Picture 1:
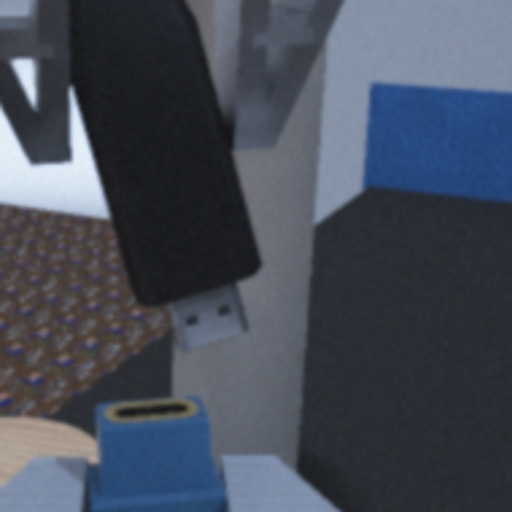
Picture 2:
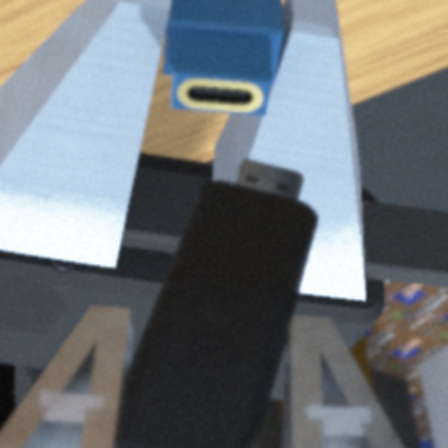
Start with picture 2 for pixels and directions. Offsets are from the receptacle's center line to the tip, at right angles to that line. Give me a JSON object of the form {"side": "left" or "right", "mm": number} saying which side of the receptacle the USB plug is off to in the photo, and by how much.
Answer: {"side": "right", "mm": 6.5}

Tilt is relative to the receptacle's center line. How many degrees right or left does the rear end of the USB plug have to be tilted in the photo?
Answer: 13.5° right.

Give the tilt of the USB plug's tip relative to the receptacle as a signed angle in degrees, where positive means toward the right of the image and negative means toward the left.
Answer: +13.5°

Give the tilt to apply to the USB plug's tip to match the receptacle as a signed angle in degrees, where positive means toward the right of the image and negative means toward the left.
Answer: -13.5°

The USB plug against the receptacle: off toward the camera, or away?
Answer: away

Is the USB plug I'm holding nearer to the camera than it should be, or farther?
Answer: It's farther than it should be.
